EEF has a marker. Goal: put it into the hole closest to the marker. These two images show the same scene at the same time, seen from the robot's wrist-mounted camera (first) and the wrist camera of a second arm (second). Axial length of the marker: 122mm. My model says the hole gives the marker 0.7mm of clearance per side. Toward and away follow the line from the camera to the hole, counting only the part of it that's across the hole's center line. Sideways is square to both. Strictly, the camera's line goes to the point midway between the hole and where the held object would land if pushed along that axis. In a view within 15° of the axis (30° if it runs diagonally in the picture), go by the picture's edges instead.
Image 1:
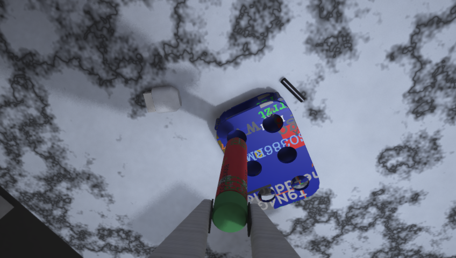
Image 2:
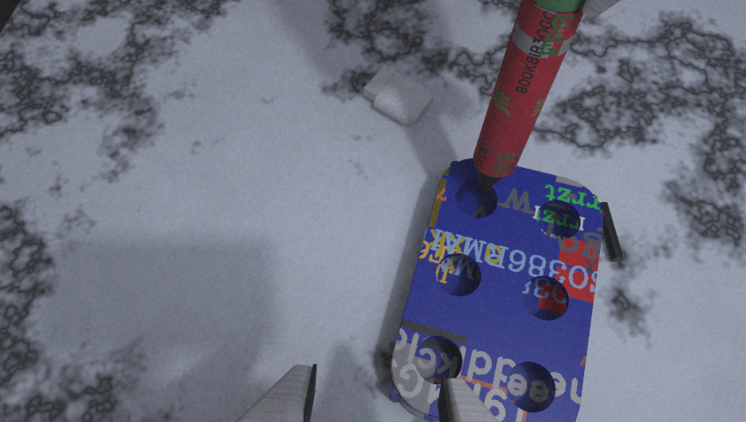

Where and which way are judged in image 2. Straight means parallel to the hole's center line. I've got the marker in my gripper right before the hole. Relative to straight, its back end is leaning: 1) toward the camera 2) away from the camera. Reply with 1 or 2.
2

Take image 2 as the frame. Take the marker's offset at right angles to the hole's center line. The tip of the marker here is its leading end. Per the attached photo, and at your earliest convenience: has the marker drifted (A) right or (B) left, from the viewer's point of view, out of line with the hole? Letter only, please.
A

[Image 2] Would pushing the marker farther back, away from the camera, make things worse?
Yes

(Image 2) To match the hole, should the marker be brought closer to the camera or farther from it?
Closer
